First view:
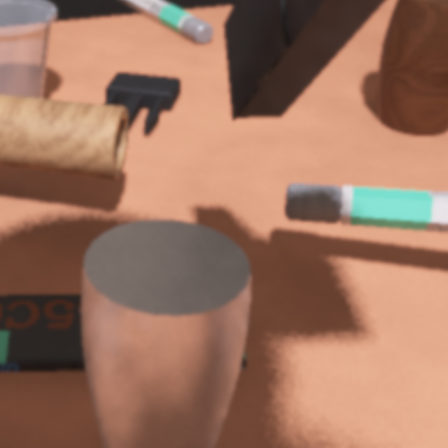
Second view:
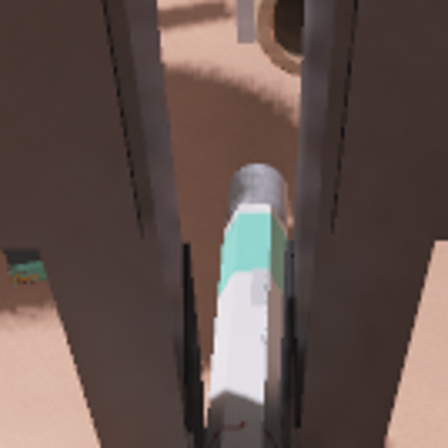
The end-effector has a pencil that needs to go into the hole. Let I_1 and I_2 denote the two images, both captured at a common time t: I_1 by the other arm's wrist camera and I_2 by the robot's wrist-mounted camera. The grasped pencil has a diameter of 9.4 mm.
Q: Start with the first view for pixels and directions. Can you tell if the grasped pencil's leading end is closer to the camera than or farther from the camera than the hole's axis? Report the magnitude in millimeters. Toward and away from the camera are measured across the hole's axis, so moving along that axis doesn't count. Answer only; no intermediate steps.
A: 6.6 mm closer
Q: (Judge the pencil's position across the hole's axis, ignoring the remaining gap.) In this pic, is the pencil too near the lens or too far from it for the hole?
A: Too near
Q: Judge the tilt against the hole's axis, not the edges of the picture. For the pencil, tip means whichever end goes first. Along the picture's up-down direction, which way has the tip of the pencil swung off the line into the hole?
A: Downward
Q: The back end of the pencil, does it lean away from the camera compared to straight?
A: No
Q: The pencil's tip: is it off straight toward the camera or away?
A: Away, by 5°.
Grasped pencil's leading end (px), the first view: (286, 201)
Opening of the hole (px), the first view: (121, 143)
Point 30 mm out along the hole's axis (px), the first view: (234, 156)
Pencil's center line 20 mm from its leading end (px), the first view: (372, 207)
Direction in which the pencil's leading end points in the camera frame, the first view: [-0.93, -0.07, 0.35]
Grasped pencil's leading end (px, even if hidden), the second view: (258, 190)
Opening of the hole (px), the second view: (311, 22)
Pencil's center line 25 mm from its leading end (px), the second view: (253, 271)
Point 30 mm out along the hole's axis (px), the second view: (321, 109)
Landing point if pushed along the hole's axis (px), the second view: (251, 54)
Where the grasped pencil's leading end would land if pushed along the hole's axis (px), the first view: (112, 179)
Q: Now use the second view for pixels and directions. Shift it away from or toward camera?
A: Toward
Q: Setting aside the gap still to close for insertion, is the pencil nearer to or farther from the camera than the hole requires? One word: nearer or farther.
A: farther
